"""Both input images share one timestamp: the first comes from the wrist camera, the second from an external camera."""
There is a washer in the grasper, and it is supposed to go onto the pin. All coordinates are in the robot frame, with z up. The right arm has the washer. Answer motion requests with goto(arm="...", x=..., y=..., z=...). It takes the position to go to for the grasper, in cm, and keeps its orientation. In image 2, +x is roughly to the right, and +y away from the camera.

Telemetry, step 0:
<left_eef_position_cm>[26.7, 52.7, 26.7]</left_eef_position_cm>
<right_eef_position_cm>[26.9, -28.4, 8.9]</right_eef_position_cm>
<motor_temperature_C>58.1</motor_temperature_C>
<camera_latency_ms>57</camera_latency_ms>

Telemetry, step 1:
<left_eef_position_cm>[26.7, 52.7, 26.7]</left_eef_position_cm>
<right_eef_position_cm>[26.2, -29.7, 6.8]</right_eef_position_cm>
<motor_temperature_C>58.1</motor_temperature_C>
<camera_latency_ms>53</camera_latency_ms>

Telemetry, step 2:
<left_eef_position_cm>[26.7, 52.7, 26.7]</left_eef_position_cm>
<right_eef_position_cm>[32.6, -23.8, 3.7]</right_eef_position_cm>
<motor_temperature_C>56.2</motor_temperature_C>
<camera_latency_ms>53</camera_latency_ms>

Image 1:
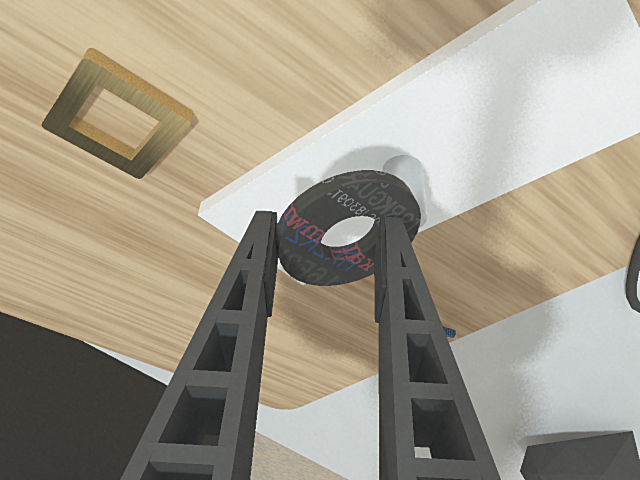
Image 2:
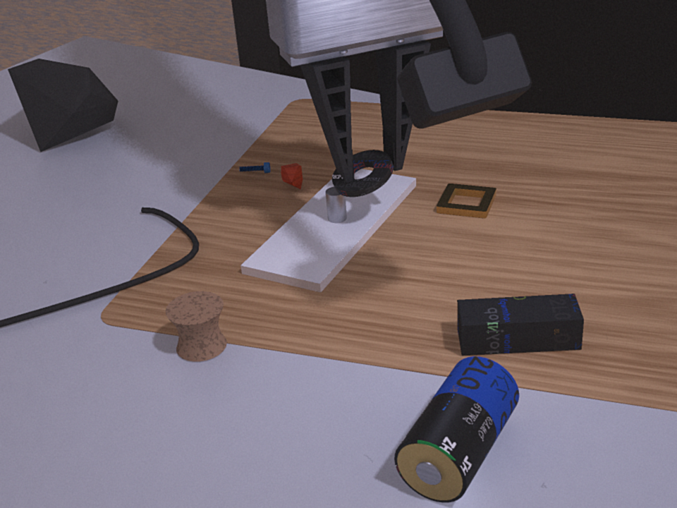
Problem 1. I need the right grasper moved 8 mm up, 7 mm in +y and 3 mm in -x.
goto(arm="right", x=32.3, y=-23.1, z=4.5)
